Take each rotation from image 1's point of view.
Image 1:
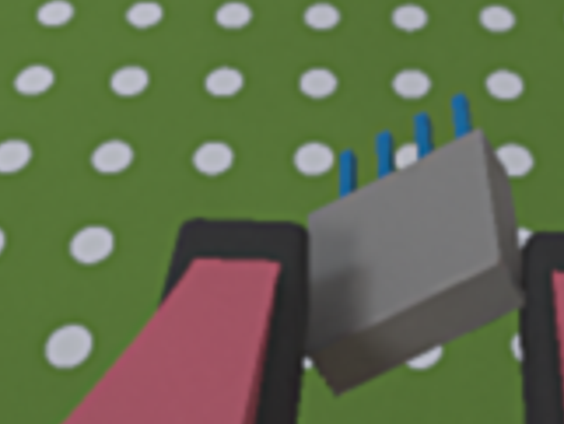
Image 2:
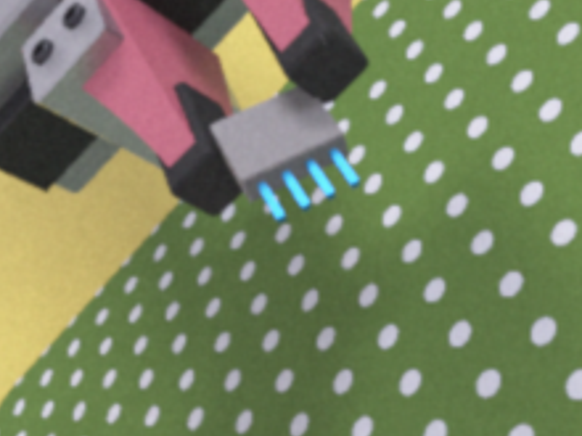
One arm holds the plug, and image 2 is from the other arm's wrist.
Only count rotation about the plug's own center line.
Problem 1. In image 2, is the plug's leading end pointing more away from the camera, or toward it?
Toward
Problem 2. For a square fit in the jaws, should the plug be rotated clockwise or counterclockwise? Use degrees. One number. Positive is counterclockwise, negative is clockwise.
-30.3
